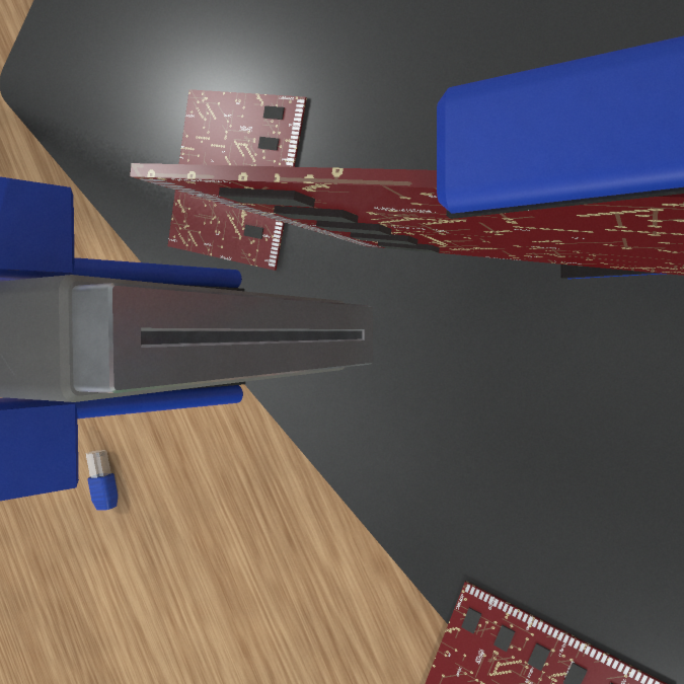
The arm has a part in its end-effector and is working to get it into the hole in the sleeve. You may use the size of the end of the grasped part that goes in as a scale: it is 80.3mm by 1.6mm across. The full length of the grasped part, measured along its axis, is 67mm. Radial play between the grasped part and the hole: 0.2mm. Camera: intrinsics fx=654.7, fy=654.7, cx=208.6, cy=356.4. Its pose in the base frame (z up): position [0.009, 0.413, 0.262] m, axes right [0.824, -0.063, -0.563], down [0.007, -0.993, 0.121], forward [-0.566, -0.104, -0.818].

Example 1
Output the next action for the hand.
Tilt the part's back end 10° up in the image, pivoting on its leading end. Move the part 21.2 mm down in the image and 5.1 mm away from the camera. Then slide it straight in.
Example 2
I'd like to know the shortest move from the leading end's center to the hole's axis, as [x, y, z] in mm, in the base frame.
[0.0, -21.2, -5.3]
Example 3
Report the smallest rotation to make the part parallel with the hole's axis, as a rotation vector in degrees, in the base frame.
[0, 0, 10]
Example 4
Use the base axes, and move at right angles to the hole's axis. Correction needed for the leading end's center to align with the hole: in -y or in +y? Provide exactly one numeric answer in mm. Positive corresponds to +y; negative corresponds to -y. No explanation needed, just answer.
-21.2
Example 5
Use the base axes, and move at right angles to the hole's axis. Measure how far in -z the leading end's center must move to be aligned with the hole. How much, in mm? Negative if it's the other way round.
+5.3
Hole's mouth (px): x=283, y=336
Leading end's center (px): x=281, y=216
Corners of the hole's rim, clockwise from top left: x=149, y=330, x=361, y=331, x=361, y=339, x=149, y=344
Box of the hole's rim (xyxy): [149, 330, 361, 344]
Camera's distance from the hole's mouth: 12.3 cm
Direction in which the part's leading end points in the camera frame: [-0.82, -0.18, 0.54]
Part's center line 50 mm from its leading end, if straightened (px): x=622, y=173
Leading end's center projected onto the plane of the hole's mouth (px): x=262, y=219
